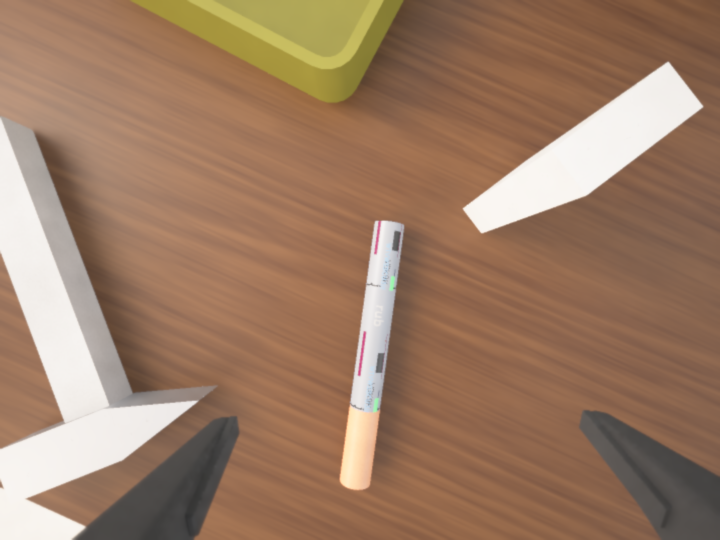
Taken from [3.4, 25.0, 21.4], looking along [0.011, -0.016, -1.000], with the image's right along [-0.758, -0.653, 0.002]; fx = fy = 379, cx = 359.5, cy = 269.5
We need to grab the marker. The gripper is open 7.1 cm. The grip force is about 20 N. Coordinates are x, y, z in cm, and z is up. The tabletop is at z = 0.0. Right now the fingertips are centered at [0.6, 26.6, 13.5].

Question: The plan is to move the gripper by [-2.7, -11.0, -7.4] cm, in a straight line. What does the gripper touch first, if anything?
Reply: The tall block

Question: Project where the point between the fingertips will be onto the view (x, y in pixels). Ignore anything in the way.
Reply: [612, 189]

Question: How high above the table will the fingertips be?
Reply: 6.0 cm

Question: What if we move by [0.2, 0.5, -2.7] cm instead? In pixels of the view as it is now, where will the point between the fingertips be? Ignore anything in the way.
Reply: [378, 392]

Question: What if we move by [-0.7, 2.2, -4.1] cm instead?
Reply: [363, 438]
